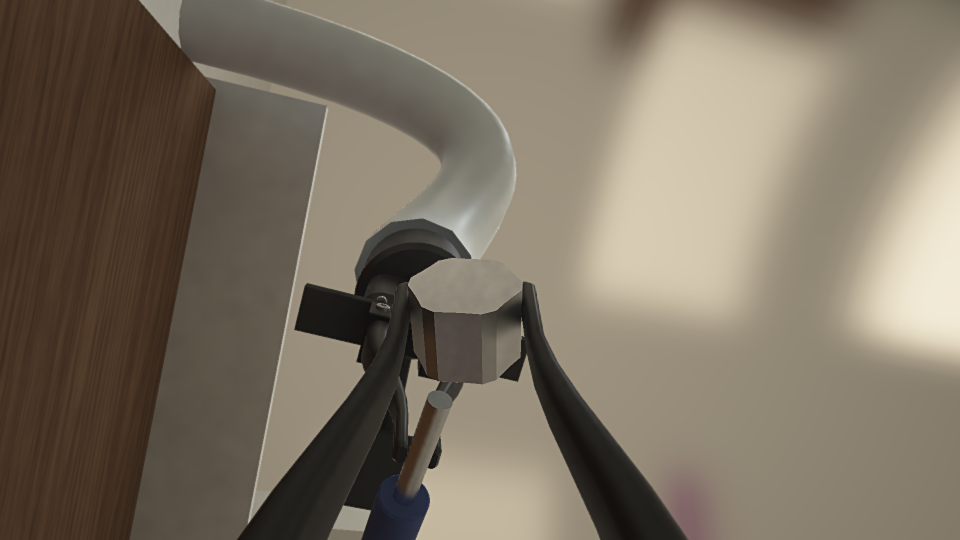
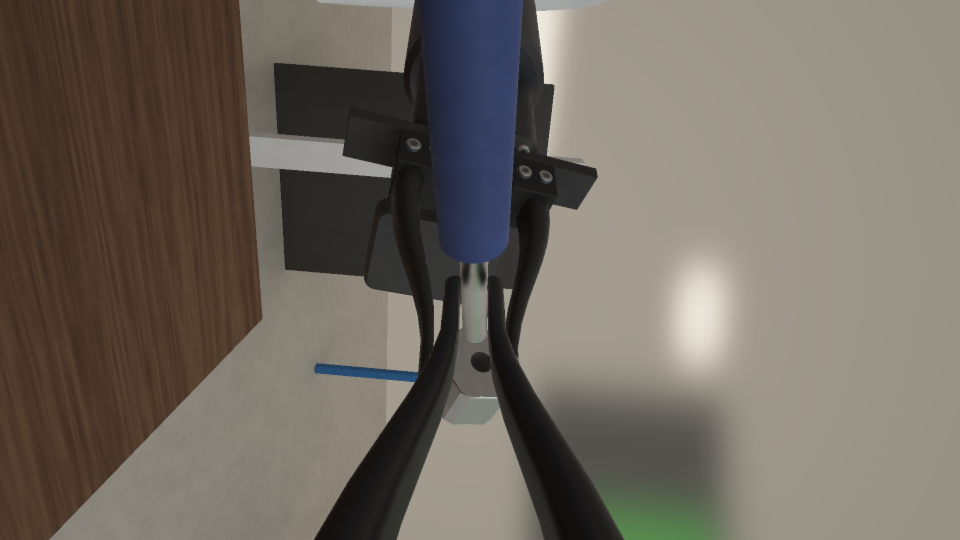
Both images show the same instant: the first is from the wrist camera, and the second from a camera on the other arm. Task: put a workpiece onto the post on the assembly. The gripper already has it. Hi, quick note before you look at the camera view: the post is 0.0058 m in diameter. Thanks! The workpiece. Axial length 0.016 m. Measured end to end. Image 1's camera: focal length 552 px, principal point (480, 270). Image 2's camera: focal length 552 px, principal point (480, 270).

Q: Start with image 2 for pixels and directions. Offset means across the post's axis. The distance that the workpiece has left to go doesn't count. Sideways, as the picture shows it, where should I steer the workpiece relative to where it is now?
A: Further left
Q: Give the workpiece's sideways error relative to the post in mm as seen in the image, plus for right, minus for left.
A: +1.7 mm
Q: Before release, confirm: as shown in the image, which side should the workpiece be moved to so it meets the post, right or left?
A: Left
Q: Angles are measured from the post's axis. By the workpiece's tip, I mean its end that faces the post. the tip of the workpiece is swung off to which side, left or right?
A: right
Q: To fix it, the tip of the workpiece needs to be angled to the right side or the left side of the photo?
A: It needs to be angled to the left side.
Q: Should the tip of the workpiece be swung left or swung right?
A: It should be swung left.
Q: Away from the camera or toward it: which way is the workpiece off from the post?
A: away
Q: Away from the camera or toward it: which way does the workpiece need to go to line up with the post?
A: toward
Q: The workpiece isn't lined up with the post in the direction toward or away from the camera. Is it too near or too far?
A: Too far
